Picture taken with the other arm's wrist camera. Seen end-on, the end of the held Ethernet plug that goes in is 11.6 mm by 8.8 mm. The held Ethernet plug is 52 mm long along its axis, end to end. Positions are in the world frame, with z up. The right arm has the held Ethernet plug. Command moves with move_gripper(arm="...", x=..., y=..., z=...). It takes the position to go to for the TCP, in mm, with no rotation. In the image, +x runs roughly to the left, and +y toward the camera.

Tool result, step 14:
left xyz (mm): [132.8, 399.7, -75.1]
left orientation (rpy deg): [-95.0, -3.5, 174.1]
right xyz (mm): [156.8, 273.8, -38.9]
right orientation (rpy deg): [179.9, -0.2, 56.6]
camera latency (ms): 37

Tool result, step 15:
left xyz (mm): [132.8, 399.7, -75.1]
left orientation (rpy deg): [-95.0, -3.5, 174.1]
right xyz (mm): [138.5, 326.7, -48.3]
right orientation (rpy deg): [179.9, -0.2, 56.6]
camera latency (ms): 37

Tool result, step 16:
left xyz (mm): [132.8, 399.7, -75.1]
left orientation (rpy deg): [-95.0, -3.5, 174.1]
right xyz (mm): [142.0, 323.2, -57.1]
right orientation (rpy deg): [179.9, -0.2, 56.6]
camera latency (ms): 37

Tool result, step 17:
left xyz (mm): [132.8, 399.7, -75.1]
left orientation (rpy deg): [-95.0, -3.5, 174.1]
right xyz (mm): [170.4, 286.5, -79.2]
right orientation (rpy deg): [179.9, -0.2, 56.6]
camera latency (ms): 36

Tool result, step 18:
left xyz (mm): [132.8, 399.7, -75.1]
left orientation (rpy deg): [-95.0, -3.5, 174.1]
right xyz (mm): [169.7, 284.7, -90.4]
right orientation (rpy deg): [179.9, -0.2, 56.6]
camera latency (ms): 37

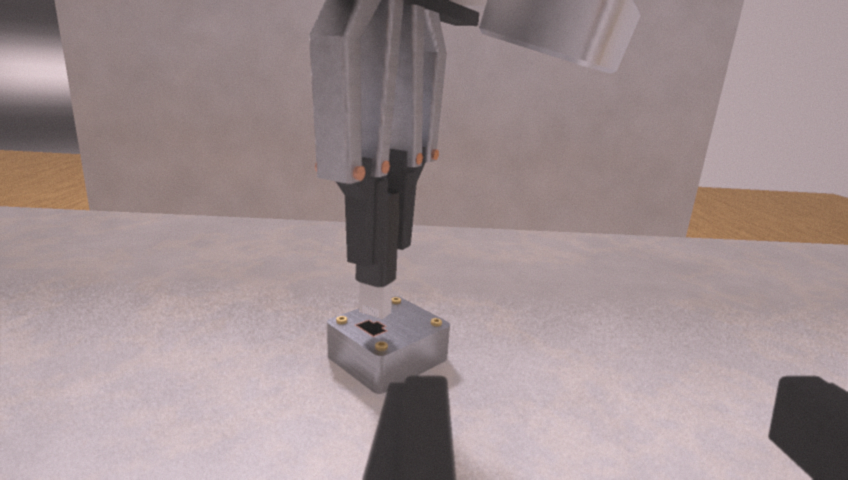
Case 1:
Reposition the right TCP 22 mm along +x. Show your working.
Now at [169.7, 284.7, -90.4]
Move by [22.0, 0.0, 0.0]
x: 169.7 + 22.0 = 191.7
y: 284.7 + 0.0 = 284.7
z: -90.4 + 0.0 = -90.4
Answer: move_gripper(arm="right", x=191.7, y=284.7, z=-90.4)
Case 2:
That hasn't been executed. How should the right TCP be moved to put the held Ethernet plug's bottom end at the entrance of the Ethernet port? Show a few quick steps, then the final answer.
Now at [169.7, 284.7, -90.4]
Move by [1.4, -4.1, -9.5]
x: 169.7 + 1.4 = 171.1
y: 284.7 - 4.1 = 280.6
z: -90.4 - 9.5 = -99.9
Answer: move_gripper(arm="right", x=171.1, y=280.6, z=-99.9)
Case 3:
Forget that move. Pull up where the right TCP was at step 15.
[138.5, 326.7, -48.3]
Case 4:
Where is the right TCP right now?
[169.7, 284.7, -90.4]
